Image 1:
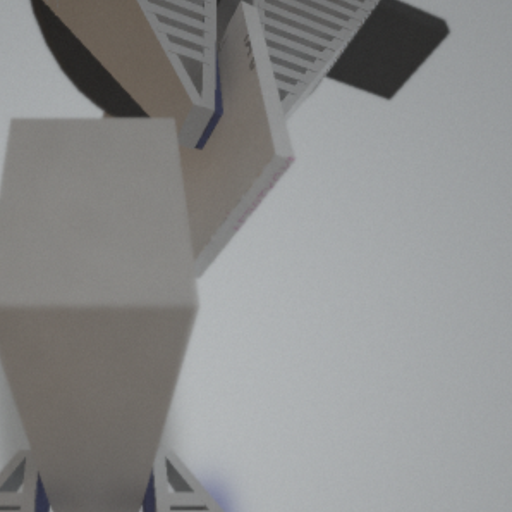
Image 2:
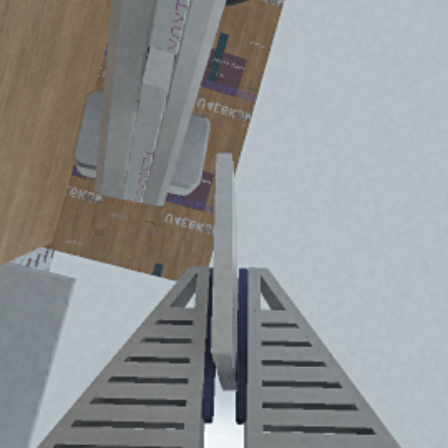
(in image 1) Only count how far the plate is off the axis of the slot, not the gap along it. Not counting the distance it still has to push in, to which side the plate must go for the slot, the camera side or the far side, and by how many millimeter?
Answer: To the camera side, 5.1 mm.

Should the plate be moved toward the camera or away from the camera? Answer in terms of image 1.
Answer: toward the camera

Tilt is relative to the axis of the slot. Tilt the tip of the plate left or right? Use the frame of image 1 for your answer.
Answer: Right

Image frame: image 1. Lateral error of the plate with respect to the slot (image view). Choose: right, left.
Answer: Right

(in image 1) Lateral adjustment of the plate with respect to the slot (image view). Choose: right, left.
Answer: Left
